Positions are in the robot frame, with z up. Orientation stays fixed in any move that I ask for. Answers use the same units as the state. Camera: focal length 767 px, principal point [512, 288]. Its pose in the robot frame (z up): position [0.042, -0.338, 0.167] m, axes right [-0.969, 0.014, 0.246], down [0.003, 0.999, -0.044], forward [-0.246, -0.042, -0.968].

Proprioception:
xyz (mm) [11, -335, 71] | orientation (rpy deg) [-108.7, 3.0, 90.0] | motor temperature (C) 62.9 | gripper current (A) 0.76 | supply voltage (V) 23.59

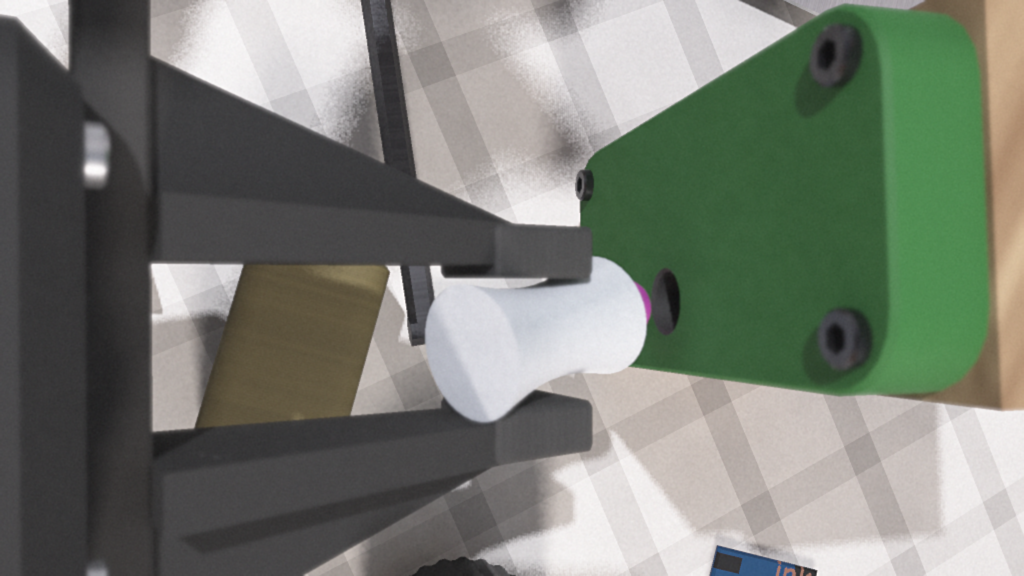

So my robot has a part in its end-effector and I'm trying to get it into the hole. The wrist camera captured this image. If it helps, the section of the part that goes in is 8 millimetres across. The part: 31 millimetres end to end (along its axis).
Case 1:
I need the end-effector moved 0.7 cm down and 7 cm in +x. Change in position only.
[70, 0, -7]
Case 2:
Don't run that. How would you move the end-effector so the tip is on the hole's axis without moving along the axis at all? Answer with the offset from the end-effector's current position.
[0, 0, 4]
